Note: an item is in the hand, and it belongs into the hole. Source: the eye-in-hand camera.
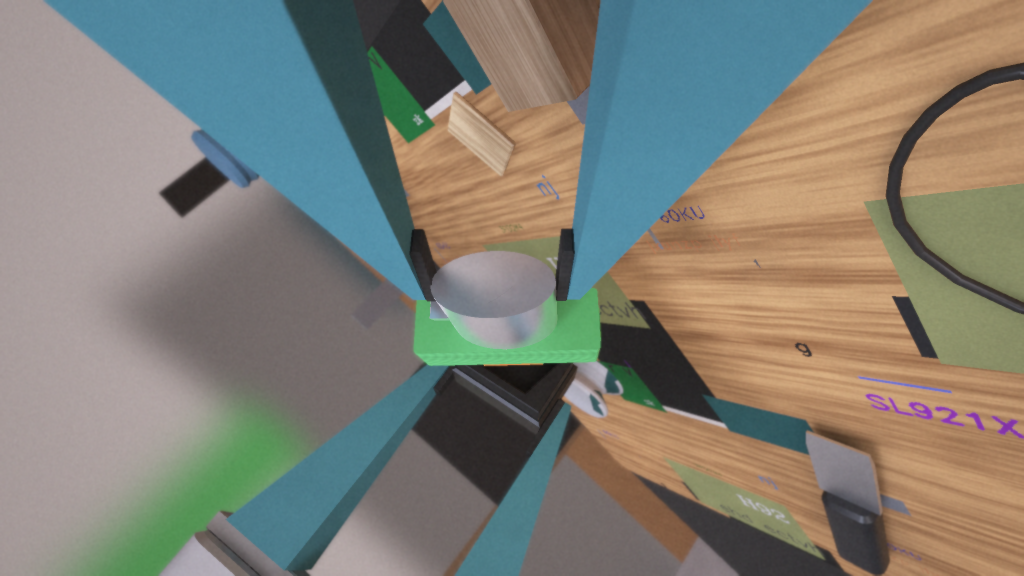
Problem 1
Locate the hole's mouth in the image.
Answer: (514, 358)
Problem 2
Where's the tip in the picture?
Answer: (513, 342)
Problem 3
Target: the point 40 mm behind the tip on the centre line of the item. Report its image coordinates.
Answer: (497, 297)
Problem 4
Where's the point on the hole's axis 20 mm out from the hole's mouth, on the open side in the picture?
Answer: (513, 334)
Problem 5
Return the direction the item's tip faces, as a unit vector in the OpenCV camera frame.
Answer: [0.09, 0.34, 0.94]
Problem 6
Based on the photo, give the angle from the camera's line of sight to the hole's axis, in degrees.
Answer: 20 deg
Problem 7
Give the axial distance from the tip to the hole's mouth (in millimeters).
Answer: 14.8 mm
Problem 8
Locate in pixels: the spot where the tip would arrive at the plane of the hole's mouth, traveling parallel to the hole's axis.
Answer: (514, 359)
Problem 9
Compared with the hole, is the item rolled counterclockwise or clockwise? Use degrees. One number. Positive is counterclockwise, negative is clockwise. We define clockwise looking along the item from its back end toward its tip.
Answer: 33
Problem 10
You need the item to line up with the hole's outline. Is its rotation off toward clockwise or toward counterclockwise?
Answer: It's off toward counterclockwise.
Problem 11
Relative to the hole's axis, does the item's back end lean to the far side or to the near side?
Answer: Near side
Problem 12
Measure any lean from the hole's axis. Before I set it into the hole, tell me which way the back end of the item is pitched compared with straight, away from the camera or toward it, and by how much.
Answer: Toward the camera by 7°
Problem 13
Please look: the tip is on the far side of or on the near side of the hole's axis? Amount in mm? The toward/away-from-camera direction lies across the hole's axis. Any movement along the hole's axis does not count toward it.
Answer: Near side, 0.5 mm
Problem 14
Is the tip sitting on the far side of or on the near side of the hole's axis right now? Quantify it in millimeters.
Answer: Near side, 0.5 mm
